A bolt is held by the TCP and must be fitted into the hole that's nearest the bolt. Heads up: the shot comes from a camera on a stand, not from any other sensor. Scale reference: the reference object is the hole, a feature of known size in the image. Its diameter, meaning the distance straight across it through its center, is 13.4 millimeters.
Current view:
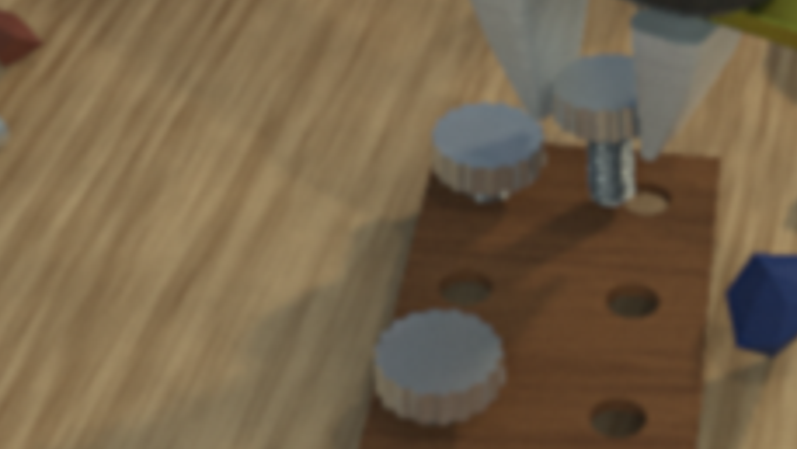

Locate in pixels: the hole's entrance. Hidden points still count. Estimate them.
(645, 197)
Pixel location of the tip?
(611, 193)
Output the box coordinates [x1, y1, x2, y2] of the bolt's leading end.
[589, 181, 633, 205]
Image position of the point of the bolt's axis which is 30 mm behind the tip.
(608, 94)
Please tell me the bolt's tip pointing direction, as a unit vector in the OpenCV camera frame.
[-0.02, 0.84, 0.54]
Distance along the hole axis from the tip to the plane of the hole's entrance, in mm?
3 mm
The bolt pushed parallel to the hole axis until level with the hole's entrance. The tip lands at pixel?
(611, 203)
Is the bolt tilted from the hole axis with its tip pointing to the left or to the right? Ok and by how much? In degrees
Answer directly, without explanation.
Right, 4°
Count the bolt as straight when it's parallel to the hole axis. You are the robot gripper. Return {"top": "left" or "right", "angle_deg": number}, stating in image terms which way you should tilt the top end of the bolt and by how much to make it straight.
{"top": "right", "angle_deg": 4}
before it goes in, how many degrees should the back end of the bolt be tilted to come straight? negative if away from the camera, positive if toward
+5°
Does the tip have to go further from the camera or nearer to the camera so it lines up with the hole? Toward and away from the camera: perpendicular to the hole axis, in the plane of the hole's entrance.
Further
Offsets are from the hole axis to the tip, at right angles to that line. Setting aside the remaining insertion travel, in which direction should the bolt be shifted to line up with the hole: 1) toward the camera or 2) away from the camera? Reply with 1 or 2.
2
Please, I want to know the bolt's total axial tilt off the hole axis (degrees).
6°
